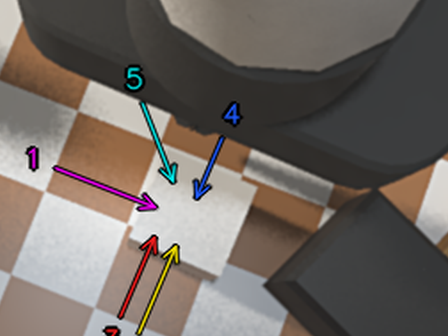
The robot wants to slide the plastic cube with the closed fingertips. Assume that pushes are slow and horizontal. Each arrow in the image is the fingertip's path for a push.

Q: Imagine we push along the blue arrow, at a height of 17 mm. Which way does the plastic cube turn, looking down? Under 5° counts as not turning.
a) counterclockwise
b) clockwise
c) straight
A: c
